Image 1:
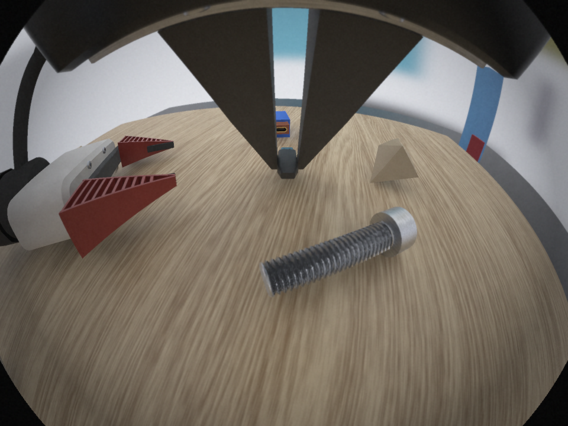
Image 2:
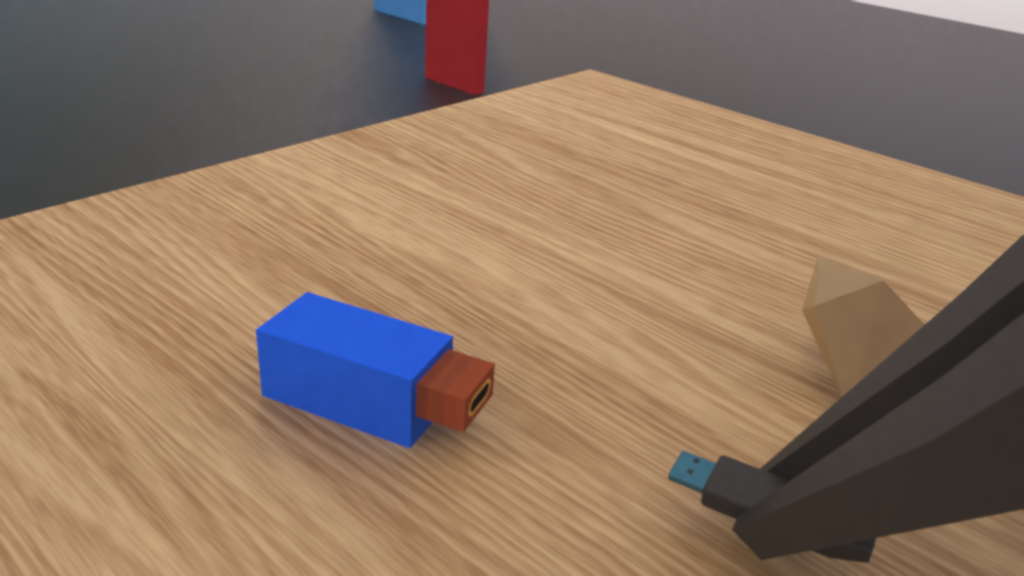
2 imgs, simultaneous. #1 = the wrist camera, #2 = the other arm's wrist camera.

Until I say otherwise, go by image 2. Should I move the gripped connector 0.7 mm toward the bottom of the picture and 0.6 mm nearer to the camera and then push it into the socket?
Not yet. That move goes the wrong way. Swing the gripped connector's tail end 3.8 deg toward the top of the picture and 4.8 deg further from the camera, pivoting on its leading end. Shift the gripped connector 0.7 mm toward the top of the picture and 0.6 mm nearer to the camera. Then slide it straight in.
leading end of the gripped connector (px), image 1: (287, 148)
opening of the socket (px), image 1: (281, 129)
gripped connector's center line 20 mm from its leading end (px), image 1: (287, 162)
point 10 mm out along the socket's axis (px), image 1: (282, 133)
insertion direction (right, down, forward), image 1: [-0.11, -0.66, 0.75]
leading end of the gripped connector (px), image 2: (675, 464)
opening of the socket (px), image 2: (479, 397)
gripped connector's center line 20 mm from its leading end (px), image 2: (780, 506)
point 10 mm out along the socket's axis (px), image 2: (524, 411)
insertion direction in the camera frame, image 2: [-0.91, -0.25, 0.32]
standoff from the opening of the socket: 41.2 mm
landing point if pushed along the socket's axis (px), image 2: (479, 400)
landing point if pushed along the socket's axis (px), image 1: (281, 130)
